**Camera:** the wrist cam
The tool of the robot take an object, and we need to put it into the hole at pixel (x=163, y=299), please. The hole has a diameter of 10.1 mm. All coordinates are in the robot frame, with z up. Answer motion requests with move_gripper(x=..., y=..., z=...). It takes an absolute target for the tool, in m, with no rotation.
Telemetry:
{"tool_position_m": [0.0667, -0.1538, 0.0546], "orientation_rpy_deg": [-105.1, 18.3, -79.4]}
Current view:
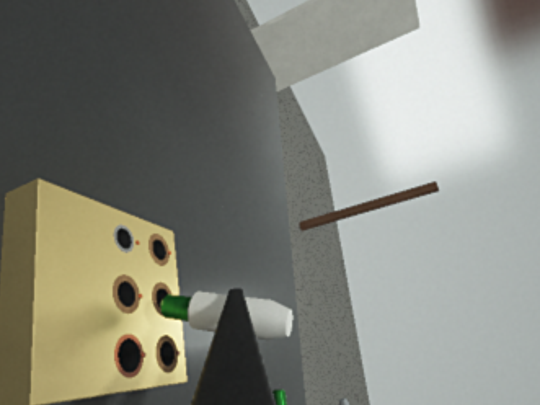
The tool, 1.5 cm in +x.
move_gripper(x=0.0817, y=-0.1538, z=0.0546)
